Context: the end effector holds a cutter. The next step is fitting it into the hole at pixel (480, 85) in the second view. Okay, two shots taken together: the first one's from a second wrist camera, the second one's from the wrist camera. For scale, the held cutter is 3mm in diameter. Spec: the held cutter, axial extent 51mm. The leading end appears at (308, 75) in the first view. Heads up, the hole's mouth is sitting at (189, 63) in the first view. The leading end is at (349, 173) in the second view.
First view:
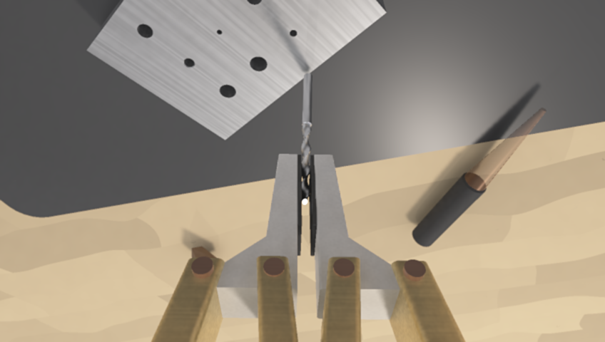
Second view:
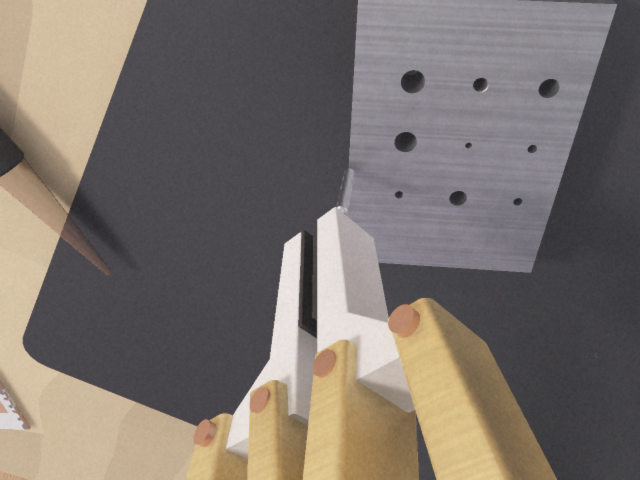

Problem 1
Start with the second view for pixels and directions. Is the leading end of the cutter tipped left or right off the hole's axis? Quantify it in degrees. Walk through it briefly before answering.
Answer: Leading end at (349, 173)
20 mm back along its center line: (342, 206)
If it were straight, that would be at (346, 213)
The difference has a component of 2.7 px left
At about 3.94 px/mm, that's 2.7 / 3.94 = 0.7 mm
Its back end leans asin(0.7 / 20) = 2° that way, so its leading end points right
=> Right, 2°

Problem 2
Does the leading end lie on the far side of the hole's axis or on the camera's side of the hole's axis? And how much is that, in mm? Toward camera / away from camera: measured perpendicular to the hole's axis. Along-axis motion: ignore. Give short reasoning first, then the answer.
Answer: The second view: leading end at (349, 173), hole at (480, 85)
The first view: leading end at (308, 75), hole at (189, 63)
Let g be the gap along the axis, d the offset away from the second view's camera, and s the offset to the right in the second view
s ≈ -36.4 mm
In the second view it looks 7.8 mm out along the axis: 0.41 g + 0.87 d + 0.27 s = 7.8
In the first view it looks -9.6 mm out along the axis: 0.6 g - 0.79 d - 0.13 s = -9.6
Solving: g = 1.7 mm, d = 19.5 mm
=> Far side, 19.5 mm

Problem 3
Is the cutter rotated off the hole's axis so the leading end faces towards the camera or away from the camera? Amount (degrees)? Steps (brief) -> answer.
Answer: Leading end at (349, 173)
20 mm back along its center line: (342, 206)
If it were straight, that would be at (346, 213)
The difference has a component of 6.8 px towards the camera
At about 3.33 px/mm, that's 6.8 / 3.33 = 2.0 mm
Its back end leans asin(2.0 / 20) = 6° that way, so its leading end points away from the camera
=> Away, 6°

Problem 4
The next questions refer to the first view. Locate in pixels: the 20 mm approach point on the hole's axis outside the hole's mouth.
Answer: (177, 100)

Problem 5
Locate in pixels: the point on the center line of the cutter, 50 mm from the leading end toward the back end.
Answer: (305, 198)

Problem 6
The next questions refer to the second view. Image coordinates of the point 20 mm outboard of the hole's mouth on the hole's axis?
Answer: (493, 119)

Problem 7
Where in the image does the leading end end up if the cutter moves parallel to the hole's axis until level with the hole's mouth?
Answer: (349, 170)

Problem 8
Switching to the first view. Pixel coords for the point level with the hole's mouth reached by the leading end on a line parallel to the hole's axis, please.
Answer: (308, 73)
